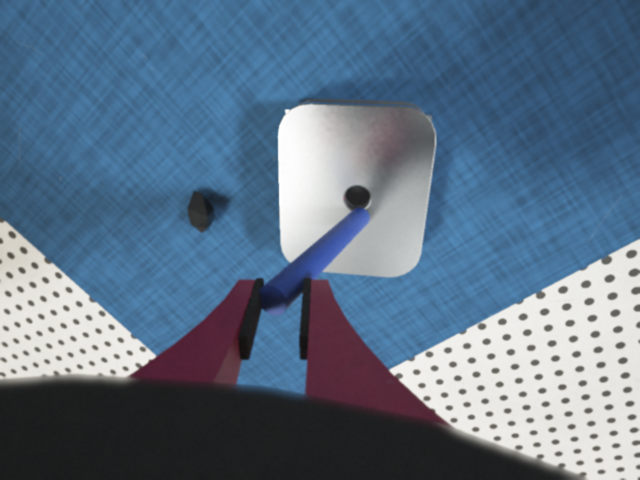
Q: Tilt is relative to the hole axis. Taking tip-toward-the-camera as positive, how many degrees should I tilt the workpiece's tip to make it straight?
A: 3 degrees
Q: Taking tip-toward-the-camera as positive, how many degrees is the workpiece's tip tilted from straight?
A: -3 degrees
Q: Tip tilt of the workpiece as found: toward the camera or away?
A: As found, the tip is tilted 3° away from the camera.
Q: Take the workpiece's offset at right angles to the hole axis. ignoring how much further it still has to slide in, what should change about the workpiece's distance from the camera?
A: make it closer
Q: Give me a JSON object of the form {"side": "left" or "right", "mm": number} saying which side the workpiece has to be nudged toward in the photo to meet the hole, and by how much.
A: {"side": "left", "mm": 2.1}
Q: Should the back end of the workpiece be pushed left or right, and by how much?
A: Right, 15°
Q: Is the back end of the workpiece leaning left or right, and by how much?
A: Left, 15°
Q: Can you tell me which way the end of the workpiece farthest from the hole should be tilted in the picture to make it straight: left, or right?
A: Right
